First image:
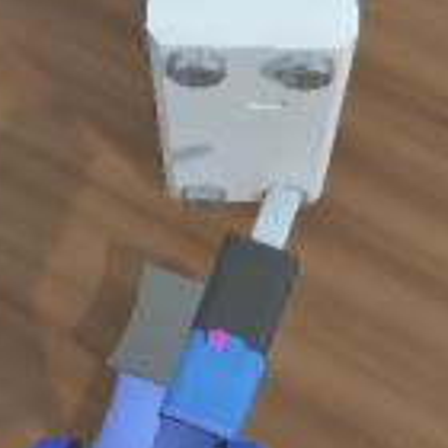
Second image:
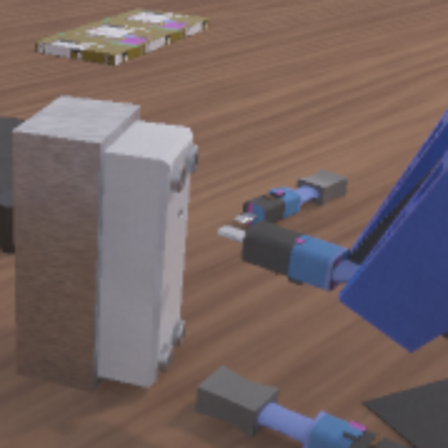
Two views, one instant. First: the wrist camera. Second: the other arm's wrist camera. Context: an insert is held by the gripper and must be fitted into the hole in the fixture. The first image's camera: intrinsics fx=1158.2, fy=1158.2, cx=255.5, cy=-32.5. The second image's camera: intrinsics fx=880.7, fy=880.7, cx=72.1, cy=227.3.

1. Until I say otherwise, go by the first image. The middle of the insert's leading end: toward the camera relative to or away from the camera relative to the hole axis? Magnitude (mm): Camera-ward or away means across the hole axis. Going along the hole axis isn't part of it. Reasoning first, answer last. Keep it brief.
The first image: tip at [286, 188], hole at [268, 105]
The second image: tip at [221, 230], hole at [180, 214]
Let g be the gap along the axis, d the offset away from the first image's camera, and s the offset to the right in the first image
s ≈ 2.2 mm
In the first image it looks 9.9 mm out along the axis: 0.92 g + 0.38 d = 9.9
In the second image it looks 2.0 mm across the axis (down is positive): 0.9 d - 0.45 s = 2.0
Solving: g = 9.4 mm, d = 3.3 mm
Answer: 3.3 mm away
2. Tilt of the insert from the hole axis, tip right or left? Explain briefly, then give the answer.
Tip at [286, 188]
20 mm back along its center line: [226, 350]
If it were straight, that would be at [285, 362]
The difference has a component of 59.7 px left
At about 8.95 px/mm, that's 59.7 / 8.95 = 6.7 mm
Its back end leans asin(6.7 / 20) = 20° that way, so its tip points right
Answer: Right
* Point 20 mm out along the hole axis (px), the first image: [266, 270]
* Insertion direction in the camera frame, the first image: [0.02, -0.87, 0.49]
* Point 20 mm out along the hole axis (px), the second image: [267, 228]
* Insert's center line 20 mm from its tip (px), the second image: [300, 257]
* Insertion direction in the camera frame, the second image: [-0.93, -0.16, 0.32]
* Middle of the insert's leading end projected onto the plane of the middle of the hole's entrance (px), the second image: [181, 223]
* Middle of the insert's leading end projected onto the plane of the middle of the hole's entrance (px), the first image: [286, 115]
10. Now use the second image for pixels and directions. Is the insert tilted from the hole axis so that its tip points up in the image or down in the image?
Up
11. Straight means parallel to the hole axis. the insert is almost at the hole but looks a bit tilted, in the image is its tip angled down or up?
its tip is angled up.
